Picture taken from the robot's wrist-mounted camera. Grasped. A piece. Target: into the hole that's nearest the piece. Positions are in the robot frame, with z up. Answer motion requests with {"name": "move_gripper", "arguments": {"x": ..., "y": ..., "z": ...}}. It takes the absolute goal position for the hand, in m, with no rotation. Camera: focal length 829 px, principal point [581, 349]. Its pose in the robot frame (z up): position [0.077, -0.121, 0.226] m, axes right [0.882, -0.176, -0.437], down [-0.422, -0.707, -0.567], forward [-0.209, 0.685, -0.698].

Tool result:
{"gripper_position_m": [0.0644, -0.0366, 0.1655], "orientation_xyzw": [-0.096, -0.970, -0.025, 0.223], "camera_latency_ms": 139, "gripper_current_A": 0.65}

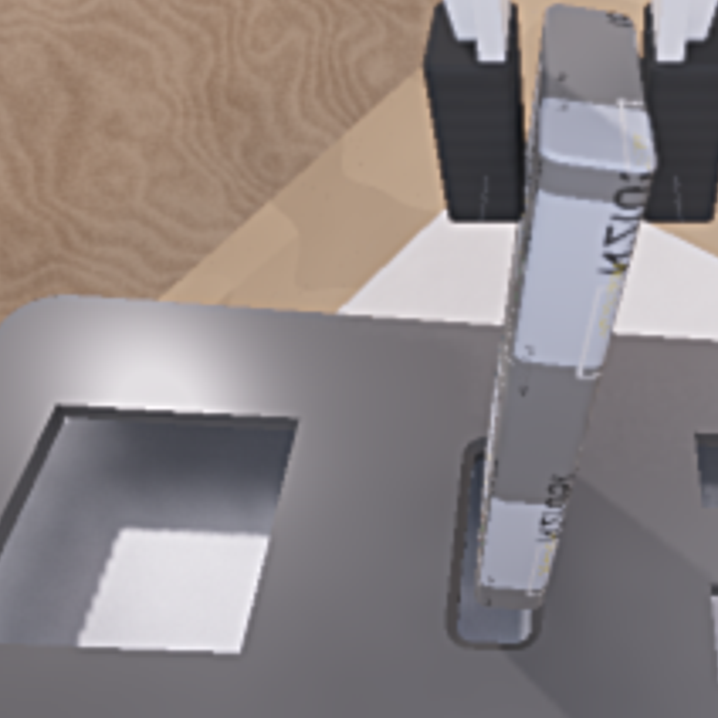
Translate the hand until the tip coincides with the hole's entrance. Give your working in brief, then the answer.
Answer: Now at [0.0644, -0.0366, 0.1655]
Move by [-0.0042, -0.0009, -0.0023]
x: 0.0644 - 0.0042 = 0.0602
y: -0.0366 - 0.0009 = -0.0375
z: 0.1655 - 0.0023 = 0.1632
So: {"name": "move_gripper", "arguments": {"x": 0.0602, "y": -0.0375, "z": 0.1632}}
